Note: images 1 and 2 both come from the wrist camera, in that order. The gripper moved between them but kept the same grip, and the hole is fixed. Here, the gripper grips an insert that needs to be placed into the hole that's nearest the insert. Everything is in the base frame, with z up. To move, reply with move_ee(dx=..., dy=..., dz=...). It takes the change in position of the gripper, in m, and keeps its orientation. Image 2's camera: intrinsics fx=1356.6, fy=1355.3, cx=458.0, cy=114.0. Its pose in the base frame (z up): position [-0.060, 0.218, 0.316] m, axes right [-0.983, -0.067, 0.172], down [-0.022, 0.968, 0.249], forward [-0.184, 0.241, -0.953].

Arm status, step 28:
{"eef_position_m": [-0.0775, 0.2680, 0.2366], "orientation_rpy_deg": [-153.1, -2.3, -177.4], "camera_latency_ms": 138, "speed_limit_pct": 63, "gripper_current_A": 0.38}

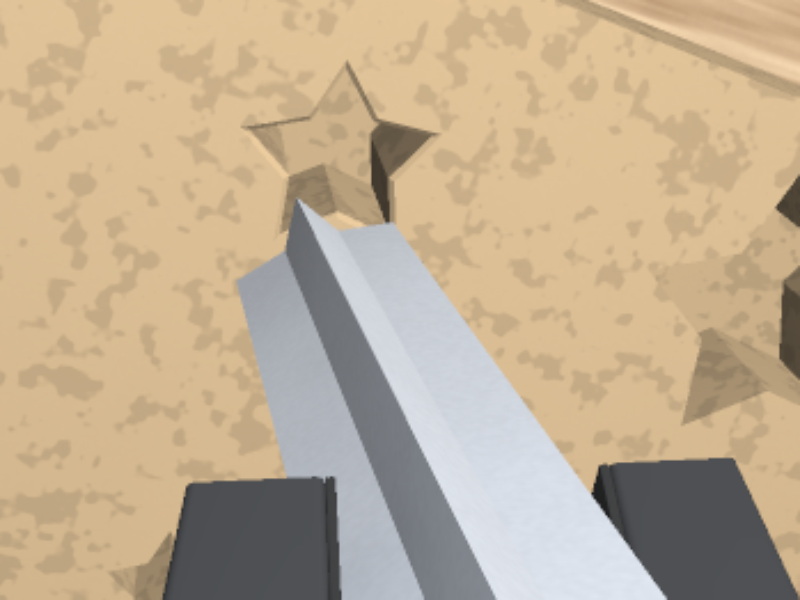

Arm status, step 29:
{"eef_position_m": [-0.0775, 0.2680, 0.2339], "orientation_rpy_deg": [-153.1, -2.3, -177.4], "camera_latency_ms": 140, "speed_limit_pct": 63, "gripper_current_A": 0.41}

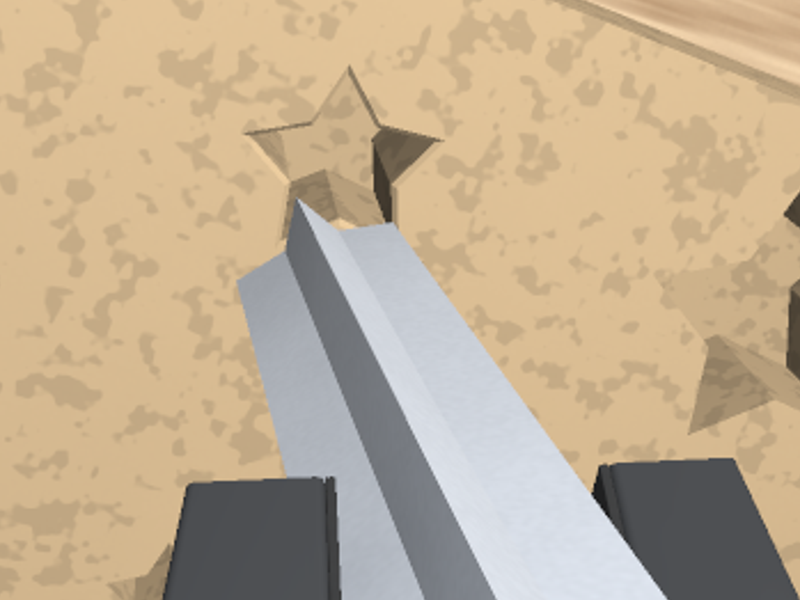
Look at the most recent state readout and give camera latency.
140 ms
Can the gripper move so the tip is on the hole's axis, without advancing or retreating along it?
move_ee(dx=-0.0029, dy=-0.0093, dz=0.0000)
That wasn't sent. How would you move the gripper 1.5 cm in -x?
move_ee(dx=-0.0150, dy=0.0000, dz=0.0000)
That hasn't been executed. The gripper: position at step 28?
[-0.0775, 0.2680, 0.2366]
